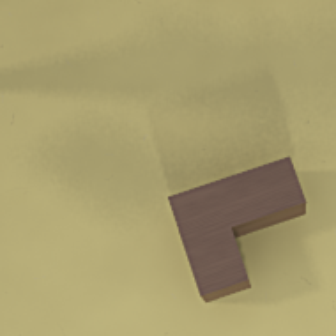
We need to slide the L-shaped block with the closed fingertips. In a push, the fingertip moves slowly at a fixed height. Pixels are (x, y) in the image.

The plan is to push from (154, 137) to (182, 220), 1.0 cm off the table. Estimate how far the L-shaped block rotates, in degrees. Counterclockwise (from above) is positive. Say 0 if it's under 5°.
19
